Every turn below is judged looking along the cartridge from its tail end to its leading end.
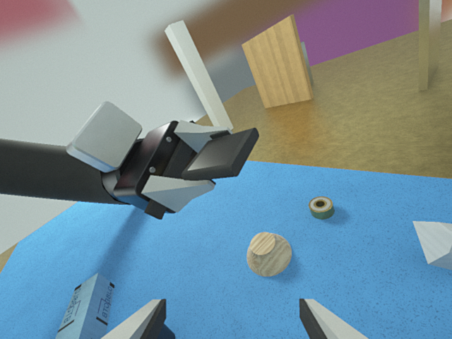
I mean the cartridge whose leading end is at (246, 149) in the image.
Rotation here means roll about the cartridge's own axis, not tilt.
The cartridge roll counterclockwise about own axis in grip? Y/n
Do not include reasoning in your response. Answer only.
Yes

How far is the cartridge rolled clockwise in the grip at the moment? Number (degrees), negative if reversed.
-15.1

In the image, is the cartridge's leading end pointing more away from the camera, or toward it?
Toward
